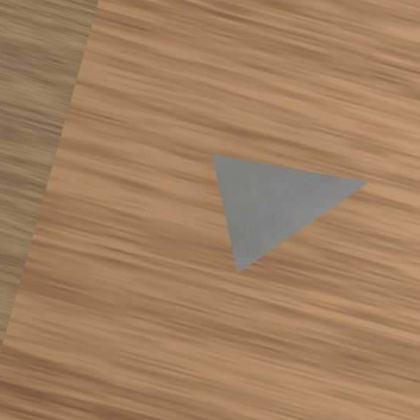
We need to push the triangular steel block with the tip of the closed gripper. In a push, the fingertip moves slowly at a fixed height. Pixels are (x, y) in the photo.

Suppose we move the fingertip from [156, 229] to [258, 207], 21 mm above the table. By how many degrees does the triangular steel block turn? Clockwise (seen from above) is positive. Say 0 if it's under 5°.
0
